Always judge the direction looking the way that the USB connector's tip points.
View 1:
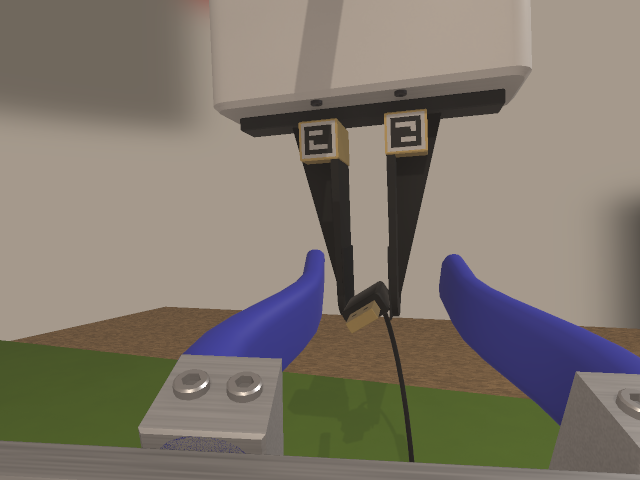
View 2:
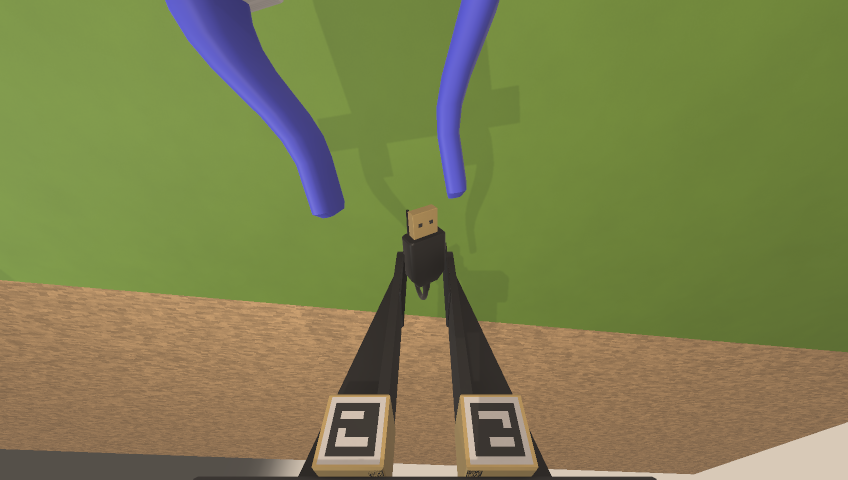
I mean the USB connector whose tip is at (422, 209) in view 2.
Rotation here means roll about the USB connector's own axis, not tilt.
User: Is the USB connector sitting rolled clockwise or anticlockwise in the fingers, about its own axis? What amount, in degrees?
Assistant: Clockwise, 31 degrees

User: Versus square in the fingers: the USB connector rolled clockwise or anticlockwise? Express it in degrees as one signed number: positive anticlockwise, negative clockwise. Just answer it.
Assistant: -31
